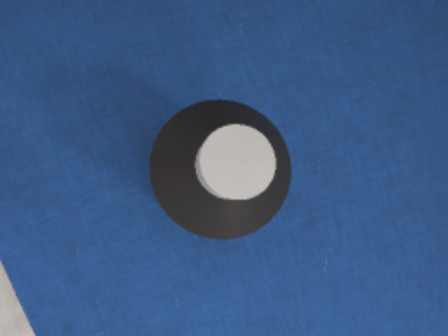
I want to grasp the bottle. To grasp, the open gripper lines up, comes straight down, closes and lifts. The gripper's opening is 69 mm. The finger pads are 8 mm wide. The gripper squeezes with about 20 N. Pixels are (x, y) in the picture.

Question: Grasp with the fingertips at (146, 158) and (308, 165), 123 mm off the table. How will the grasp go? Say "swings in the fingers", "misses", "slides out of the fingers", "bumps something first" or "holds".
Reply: holds
